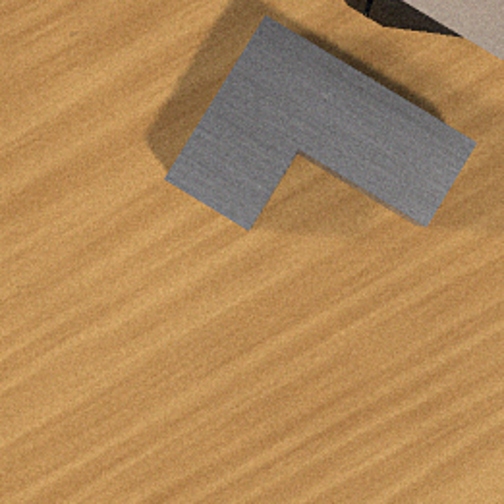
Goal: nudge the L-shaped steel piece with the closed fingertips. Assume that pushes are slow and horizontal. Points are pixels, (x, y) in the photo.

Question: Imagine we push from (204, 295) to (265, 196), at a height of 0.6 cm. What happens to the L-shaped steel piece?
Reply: It slides along with almost no turn.
